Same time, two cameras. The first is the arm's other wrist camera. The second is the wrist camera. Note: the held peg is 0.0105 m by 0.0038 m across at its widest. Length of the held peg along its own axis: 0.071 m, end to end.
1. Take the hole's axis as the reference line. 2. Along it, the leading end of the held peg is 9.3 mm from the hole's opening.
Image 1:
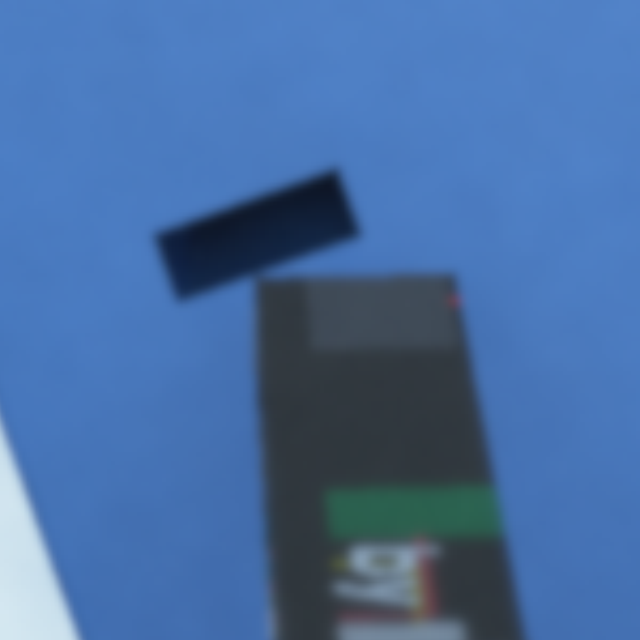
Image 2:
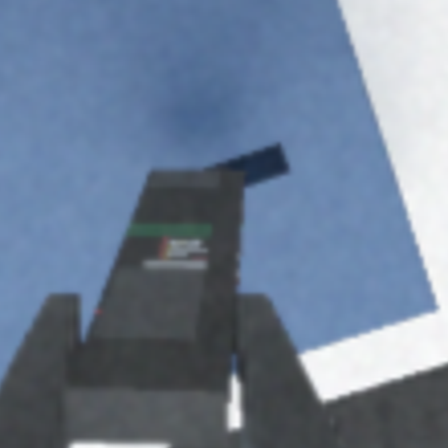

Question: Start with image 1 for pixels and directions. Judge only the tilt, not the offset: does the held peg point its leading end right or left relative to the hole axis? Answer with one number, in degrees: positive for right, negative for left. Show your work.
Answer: Leading end at (354,309)
30 mm back along its center line: (386,569)
If it were straight, that would be at (340,451)
The difference has a component of 46.1 px right
At about 22.51 px/mm, that's 46.1 / 22.51 = 2.0 mm
Its tail end leans asin(2.0 / 30) = 4° that way, so its leading end points left
Final answer: -4
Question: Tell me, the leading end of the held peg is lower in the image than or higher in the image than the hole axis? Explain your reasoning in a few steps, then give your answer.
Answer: Leading end at (354,309), hole at (257,235)
Gap along the axis ≈ 9.3 mm
Pushed straight in, it lands at (357,273)
Its miss has a component of 37.9 px toward the bottom of the picture
Scale that way ≈ 18.47 px/mm
Offset = 37.9 / 18.47 = 2.1 mm
Final answer: lower
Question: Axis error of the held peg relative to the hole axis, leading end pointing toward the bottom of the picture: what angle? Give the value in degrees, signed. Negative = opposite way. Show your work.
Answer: Leading end at (354,309)
30 mm back along its center line: (386,569)
If it were straight, that would be at (340,451)
The difference has a component of 120.7 px toward the bottom of the picture
At about 22.51 px/mm, that's 120.7 / 22.51 = 5.4 mm
Its tail end leans asin(5.4 / 30) = 10° that way, so its leading end points toward the top of the picture
Final answer: -10
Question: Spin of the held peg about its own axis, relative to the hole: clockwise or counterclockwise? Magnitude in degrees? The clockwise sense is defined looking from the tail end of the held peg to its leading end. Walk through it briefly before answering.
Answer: Across its leading end, its midline runs from (253,311) to (455,307)
Matched to the hole, that would run from (259,343) to (449,274)
So it's rolled about 20° clockwise
Final answer: clockwise, 20°
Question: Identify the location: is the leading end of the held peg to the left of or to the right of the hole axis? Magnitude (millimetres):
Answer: right, 5.4 mm
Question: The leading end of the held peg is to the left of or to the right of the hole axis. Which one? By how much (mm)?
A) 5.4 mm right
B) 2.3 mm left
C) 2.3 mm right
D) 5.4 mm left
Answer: A
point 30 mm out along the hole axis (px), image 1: (229,358)
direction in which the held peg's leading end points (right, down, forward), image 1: [-0.07, -0.18, 0.98]
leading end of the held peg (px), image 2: (197,186)
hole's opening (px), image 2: (242,172)
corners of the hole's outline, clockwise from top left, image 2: (193,171), (280,142), (291,172), (204,201)
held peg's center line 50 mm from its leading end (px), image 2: (167,320)
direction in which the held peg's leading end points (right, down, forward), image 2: [0.07, -0.20, 0.98]
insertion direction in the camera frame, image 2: [0.00, -0.37, 0.93]
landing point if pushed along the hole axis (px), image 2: (196,155)
